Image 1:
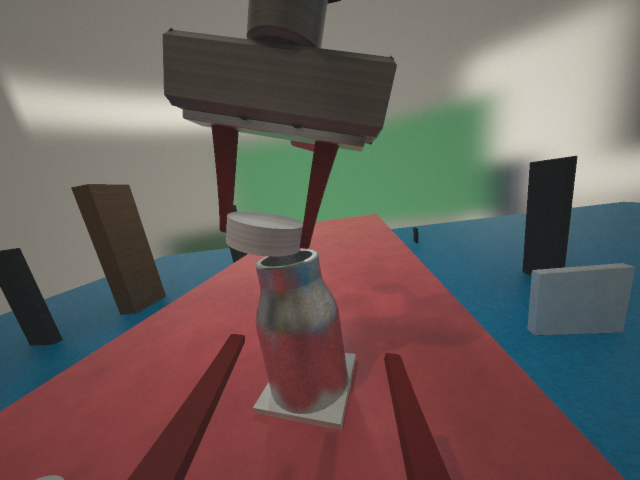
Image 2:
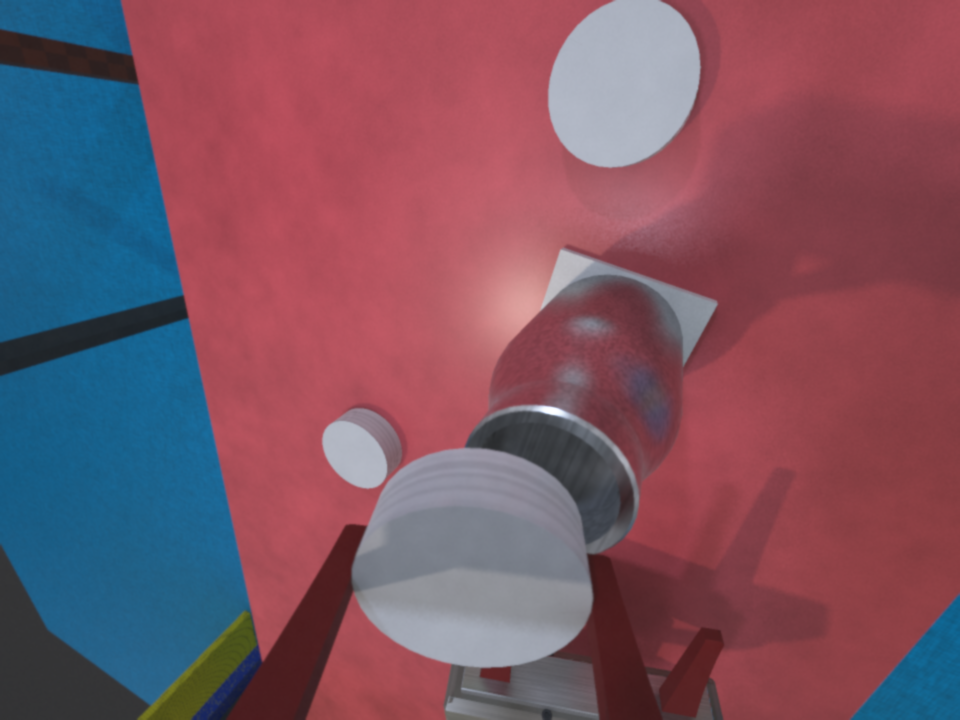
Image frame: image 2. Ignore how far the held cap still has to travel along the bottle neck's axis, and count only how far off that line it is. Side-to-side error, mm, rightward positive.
-10.7 mm

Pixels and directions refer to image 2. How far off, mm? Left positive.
10.7 mm

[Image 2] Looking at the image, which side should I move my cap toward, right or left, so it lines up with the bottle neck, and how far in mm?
Right, 10.7 mm

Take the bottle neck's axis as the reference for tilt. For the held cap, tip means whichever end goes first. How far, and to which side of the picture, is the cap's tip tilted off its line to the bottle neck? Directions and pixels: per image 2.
18° to the left

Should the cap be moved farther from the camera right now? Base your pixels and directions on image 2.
No
